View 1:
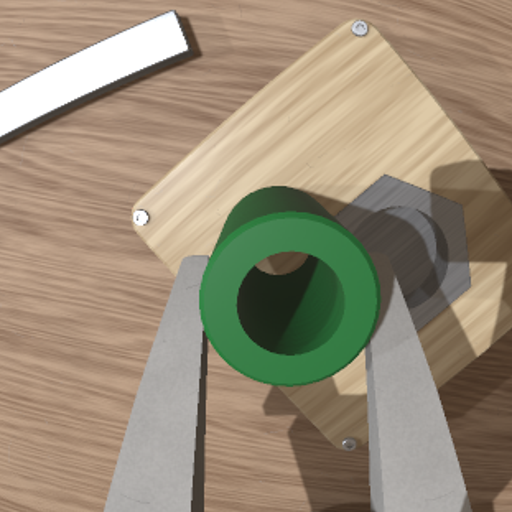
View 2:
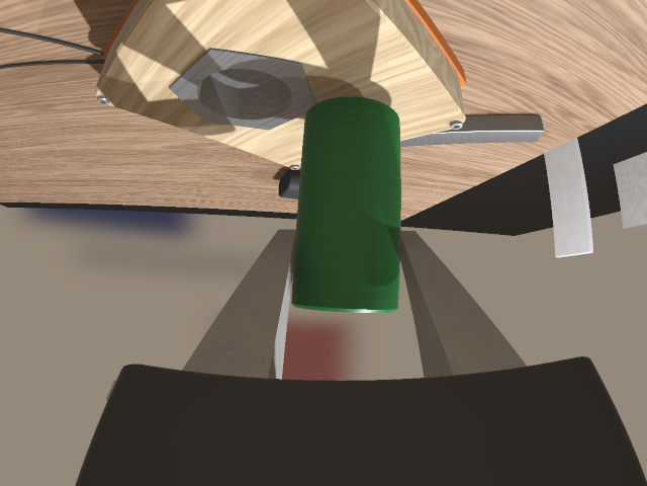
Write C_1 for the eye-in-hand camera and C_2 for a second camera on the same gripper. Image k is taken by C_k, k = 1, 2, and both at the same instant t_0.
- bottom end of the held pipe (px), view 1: [278, 242]
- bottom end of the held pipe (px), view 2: [352, 122]
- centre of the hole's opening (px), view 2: [244, 97]

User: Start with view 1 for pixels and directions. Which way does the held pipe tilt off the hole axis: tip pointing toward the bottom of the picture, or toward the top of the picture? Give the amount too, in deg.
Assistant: 0°
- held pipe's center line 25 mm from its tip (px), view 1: [281, 257]
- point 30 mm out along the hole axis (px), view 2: [235, 167]
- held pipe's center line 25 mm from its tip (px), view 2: [350, 181]
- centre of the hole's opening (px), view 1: [398, 259]

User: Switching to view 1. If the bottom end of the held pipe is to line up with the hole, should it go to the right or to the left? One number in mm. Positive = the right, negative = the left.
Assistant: +42.4
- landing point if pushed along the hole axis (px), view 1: [278, 238]
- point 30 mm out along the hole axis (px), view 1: [420, 280]

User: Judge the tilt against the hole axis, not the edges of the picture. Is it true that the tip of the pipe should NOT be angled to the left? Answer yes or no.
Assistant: yes

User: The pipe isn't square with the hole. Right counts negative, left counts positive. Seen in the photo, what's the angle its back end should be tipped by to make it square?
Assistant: 2°
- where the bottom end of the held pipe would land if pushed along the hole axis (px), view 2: [352, 107]

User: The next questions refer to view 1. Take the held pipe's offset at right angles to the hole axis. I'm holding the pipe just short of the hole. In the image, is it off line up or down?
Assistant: up
